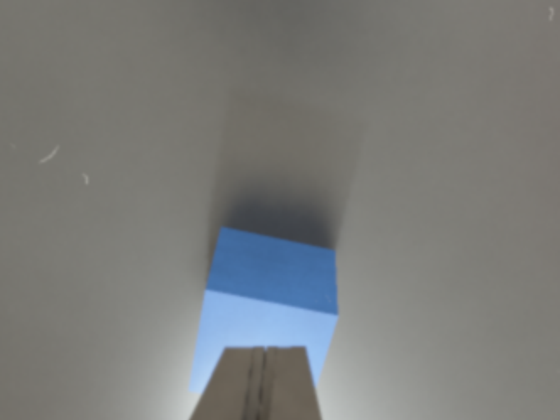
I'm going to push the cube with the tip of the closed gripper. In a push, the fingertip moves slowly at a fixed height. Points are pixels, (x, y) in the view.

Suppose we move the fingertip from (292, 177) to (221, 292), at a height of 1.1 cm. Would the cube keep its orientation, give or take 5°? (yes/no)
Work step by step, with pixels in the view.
In the view, it goes mostly down.
The center of mass is at (264, 318). Projected to the push's height, it's at (266, 301).
The push's line passes left of the center of mass.
Pushing down, left of the center of mass, turns it counterclockwise.
Answer: no
